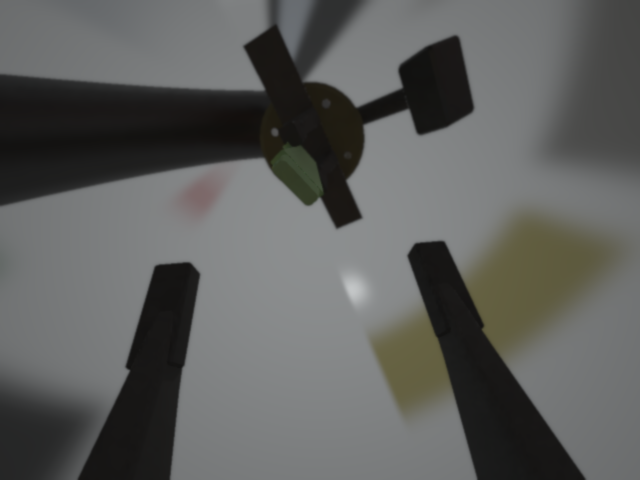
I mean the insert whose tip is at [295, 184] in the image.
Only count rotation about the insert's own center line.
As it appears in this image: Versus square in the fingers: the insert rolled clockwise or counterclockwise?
Counterclockwise

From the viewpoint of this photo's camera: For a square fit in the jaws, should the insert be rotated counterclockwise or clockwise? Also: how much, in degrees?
Clockwise, 16 deg

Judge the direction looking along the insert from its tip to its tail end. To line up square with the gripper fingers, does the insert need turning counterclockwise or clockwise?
Clockwise
